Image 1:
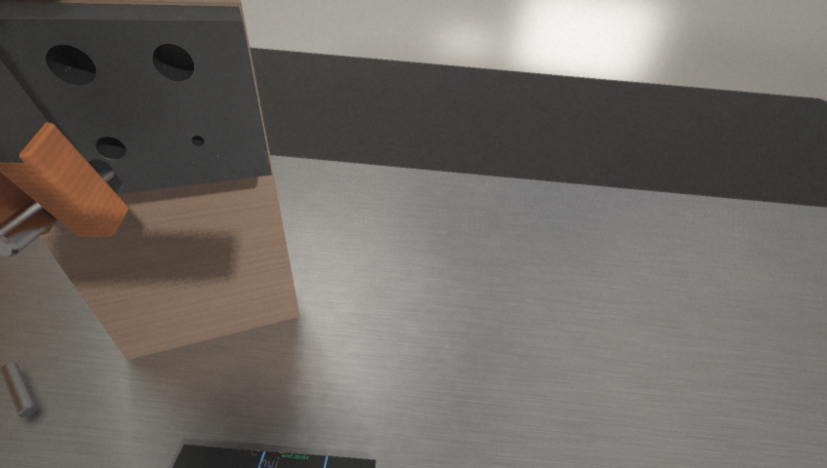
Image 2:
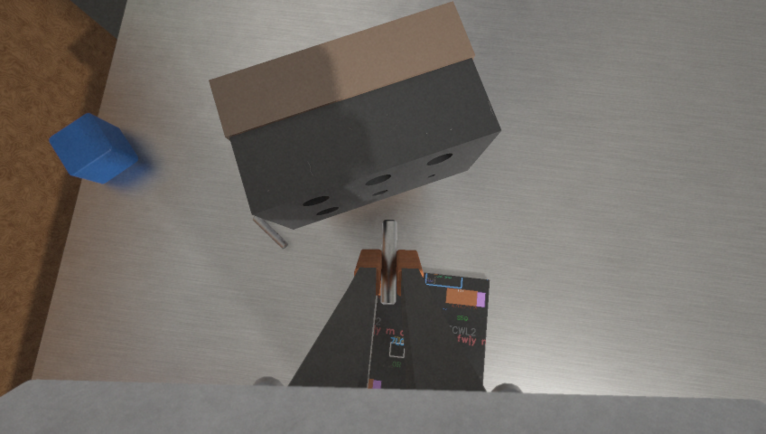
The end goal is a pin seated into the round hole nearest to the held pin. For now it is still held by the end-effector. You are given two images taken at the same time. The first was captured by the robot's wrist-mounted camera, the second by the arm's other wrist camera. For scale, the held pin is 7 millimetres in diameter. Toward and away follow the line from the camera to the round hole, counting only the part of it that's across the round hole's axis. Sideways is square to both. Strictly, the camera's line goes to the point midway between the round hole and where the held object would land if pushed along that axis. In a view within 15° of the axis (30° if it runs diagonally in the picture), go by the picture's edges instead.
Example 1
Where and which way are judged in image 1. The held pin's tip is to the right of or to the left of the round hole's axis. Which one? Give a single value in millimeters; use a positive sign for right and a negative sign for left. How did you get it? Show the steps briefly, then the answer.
Tip at (102, 168), round hole at (110, 148)
Gap along the axis ≈ 13.8 mm
Pushed straight in, it lands at (111, 149)
Its miss has a component of 1.5 px right
Scale that way ≈ 3.84 px/mm
Offset = 1.5 / 3.84 = 0.4 mm
Final answer: 0.4

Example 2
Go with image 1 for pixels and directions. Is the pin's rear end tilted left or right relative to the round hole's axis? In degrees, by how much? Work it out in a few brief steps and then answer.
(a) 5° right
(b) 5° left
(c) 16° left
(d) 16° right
Tip at (102, 168)
30 mm back along its center line: (27, 224)
If it were straight, that would be at (76, 222)
The difference has a component of 44.7 px left
At about 5.39 px/mm, that's 44.7 / 5.39 = 8.3 mm
Its rear end leans asin(8.3 / 30) = 16° that way, so its tip points right
Final answer: c
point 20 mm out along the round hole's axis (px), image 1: (96, 176)
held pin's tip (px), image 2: (389, 220)
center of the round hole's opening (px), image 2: (379, 193)
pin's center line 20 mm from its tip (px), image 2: (388, 262)
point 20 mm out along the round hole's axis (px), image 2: (393, 232)
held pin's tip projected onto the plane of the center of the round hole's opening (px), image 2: (380, 193)

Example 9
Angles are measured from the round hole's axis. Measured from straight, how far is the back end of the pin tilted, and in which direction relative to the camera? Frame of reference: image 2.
2°, toward the camera

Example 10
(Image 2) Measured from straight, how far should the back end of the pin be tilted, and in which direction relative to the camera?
2°, away from the camera
